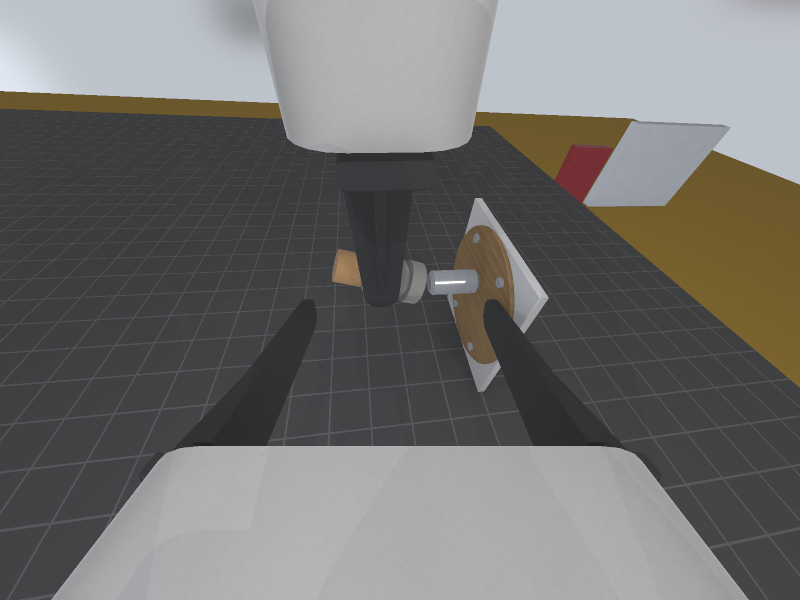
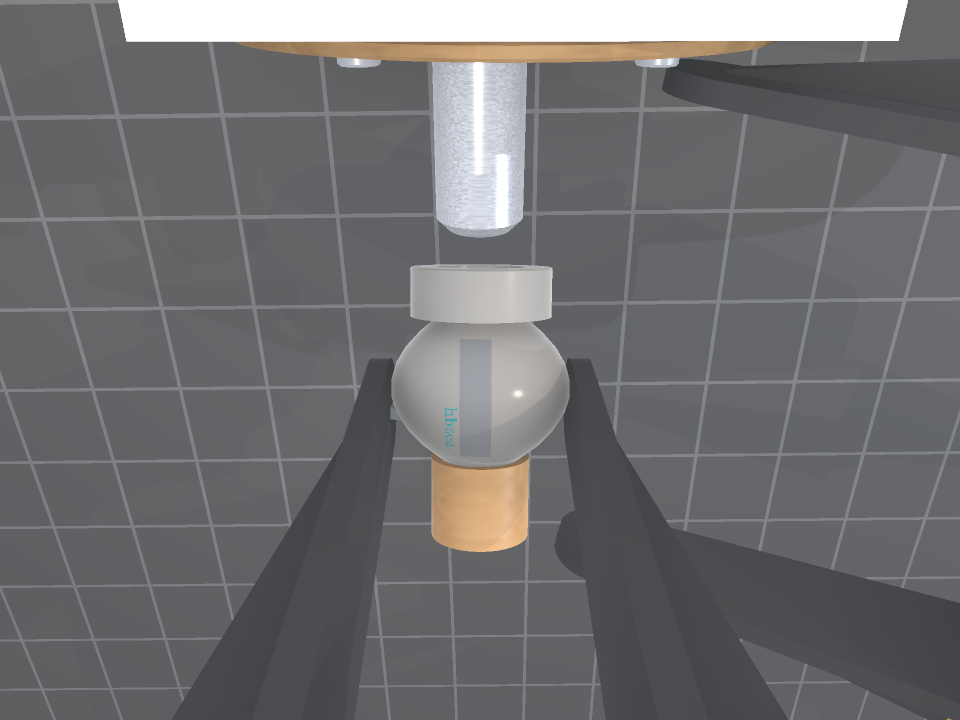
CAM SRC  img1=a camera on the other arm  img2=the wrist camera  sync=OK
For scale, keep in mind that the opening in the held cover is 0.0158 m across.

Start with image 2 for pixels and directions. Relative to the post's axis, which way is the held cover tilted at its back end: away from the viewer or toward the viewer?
toward
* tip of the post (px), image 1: (428, 282)
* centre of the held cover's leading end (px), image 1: (417, 283)
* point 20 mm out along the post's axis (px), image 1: (396, 284)
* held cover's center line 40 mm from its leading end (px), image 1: (352, 268)
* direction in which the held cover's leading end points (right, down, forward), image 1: [0.92, 0.18, 0.35]
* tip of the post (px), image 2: (479, 227)
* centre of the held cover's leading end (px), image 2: (481, 266)
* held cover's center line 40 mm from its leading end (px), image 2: (479, 484)
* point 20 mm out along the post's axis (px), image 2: (479, 332)
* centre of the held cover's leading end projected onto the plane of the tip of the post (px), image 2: (481, 227)
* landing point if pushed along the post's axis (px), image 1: (428, 283)
